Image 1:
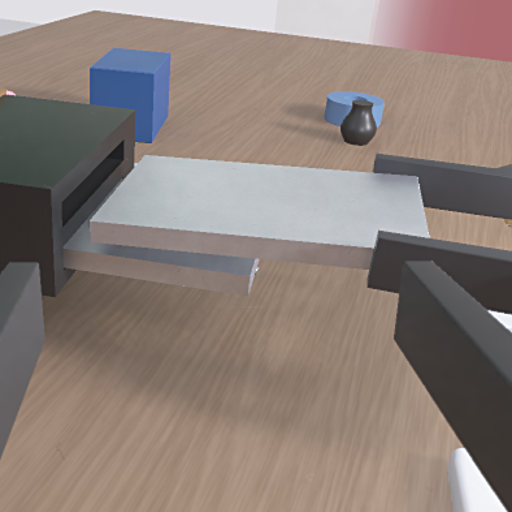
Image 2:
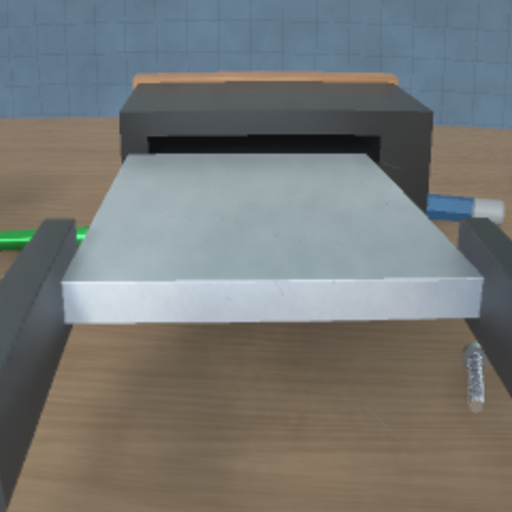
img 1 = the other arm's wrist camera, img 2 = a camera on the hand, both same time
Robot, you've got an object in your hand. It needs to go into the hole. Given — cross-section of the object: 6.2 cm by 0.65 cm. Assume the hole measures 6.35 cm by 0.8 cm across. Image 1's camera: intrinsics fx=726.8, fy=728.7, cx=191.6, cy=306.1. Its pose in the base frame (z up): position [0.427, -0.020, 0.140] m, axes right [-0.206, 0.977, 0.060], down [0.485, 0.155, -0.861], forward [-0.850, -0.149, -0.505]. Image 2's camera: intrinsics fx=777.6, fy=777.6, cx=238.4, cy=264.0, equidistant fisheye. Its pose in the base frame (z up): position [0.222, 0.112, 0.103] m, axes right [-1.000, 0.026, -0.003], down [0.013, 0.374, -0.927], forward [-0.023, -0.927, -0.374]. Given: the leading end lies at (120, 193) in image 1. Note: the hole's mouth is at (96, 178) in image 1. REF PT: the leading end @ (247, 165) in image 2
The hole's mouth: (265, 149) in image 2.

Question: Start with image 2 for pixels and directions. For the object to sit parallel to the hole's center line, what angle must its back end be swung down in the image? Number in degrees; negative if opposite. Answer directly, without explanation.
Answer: 3
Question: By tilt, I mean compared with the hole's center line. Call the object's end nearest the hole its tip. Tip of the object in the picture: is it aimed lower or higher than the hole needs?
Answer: lower
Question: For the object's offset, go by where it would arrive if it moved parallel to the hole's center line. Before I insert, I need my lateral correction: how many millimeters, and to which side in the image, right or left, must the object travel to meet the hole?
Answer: 5.1 mm, right
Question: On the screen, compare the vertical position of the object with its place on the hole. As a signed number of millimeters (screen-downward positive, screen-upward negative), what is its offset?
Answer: +2.0 mm
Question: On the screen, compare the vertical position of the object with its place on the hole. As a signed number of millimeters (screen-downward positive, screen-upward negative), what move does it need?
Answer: -2.0 mm
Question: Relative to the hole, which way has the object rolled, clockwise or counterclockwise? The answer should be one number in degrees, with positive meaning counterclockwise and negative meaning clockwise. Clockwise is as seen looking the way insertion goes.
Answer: 0
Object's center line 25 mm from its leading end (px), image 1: (196, 200)
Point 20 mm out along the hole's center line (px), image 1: (155, 186)
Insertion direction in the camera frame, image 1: [-0.98, -0.16, 0.15]
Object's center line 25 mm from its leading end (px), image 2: (252, 188)
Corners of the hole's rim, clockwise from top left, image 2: (147, 136), (380, 135), (379, 163), (148, 165)
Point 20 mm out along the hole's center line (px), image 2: (269, 168)
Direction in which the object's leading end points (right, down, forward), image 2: [-0.03, -0.33, 0.94]
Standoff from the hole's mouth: 9.6 mm
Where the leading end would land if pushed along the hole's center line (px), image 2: (246, 156)
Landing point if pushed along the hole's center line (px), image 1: (91, 189)
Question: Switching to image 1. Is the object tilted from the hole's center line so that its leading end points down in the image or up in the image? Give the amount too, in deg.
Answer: 3 degrees down
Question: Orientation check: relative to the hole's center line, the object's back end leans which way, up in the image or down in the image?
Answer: Up
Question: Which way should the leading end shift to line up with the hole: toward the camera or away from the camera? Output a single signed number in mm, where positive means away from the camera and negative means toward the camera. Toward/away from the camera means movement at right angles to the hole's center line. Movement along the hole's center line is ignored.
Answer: 3.9
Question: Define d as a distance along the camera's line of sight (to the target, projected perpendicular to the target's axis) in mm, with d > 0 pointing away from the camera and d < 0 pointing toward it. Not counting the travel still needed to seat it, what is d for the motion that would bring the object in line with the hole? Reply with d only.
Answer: 3.9
